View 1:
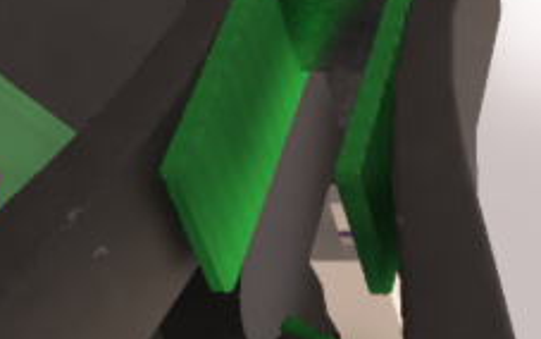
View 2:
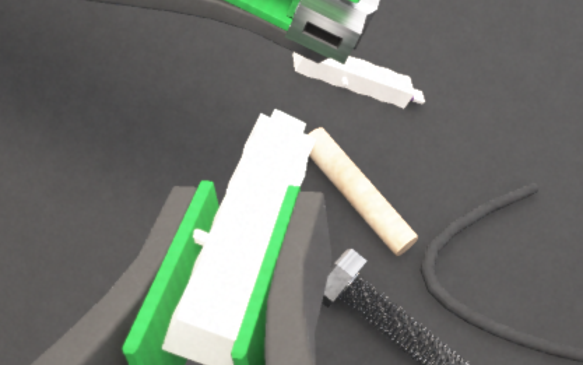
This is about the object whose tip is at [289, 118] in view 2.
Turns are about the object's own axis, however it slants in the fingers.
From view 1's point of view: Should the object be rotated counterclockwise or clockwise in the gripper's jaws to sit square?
clockwise

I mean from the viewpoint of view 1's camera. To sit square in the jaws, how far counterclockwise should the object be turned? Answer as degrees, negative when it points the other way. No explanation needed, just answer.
-29
